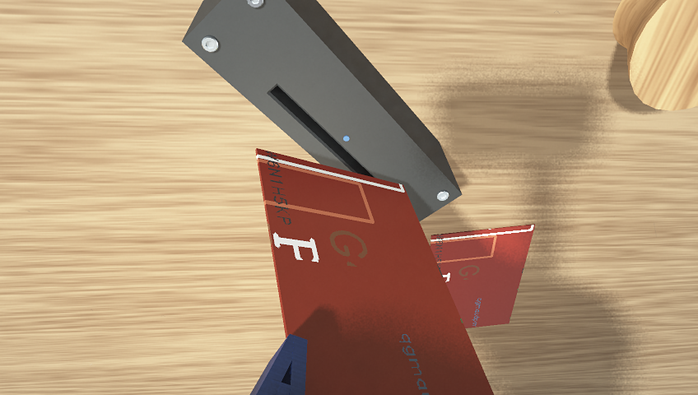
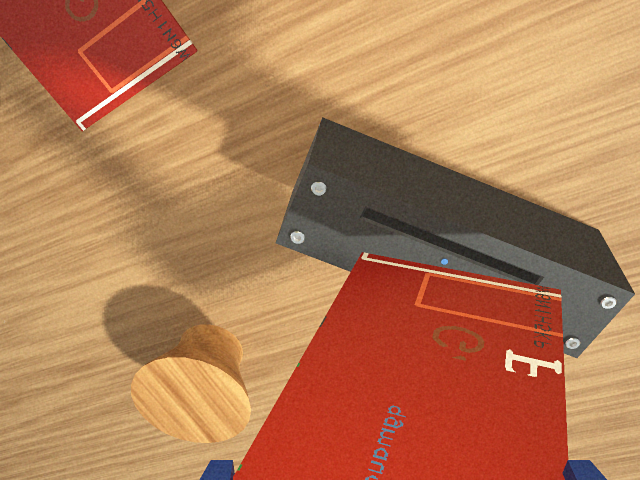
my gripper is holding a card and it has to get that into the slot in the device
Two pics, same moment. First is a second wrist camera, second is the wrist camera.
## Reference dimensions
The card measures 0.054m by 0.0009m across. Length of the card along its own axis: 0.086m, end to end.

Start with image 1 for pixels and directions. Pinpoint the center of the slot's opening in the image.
(334, 146)
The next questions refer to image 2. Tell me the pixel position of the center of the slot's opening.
(452, 248)
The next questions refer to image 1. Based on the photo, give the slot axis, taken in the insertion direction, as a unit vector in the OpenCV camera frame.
[-0.08, -0.63, 0.77]
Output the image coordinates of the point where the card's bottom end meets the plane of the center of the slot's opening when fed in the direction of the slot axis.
(334, 147)
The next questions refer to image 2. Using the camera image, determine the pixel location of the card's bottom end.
(456, 270)
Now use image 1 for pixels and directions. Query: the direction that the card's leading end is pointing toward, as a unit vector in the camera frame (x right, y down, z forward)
[-0.24, -0.74, 0.63]
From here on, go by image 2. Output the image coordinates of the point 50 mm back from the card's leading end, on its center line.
(424, 392)
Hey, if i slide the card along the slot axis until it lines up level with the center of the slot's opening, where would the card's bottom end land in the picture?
(452, 247)
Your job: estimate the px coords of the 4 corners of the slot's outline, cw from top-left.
(366, 209), (541, 277), (535, 285), (362, 217)
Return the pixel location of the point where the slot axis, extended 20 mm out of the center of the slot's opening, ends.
(458, 289)
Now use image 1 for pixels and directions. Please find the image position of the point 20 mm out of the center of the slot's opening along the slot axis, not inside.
(338, 183)
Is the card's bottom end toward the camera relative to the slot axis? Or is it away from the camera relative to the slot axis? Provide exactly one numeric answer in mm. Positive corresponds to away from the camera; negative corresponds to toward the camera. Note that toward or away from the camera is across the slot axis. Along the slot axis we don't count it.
0.3
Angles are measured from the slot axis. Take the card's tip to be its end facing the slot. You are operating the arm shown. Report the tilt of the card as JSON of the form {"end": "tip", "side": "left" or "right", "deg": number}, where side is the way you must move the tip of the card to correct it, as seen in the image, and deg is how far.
{"end": "tip", "side": "right", "deg": 8}
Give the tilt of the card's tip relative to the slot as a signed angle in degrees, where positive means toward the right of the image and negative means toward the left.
-8°
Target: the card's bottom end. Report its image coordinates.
(336, 168)
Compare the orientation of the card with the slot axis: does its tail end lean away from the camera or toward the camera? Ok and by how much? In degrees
Away, 11°
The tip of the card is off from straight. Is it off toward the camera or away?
toward
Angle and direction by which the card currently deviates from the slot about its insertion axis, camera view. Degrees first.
21° counterclockwise
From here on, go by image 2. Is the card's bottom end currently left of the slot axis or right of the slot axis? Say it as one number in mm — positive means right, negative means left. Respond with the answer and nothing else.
0.1
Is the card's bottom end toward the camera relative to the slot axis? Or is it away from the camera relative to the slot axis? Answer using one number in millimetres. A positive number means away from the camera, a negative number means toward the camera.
-0.4
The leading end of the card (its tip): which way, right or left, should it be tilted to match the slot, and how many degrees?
Left, 11°
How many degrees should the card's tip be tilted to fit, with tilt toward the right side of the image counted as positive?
-11°
